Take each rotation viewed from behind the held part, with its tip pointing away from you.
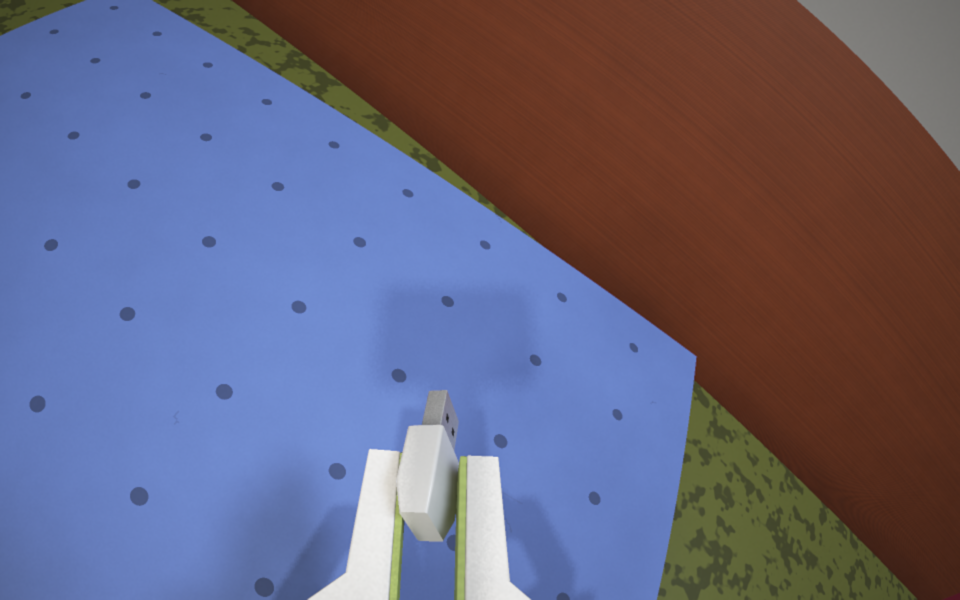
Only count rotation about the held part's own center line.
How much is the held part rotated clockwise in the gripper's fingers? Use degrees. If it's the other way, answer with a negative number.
-17
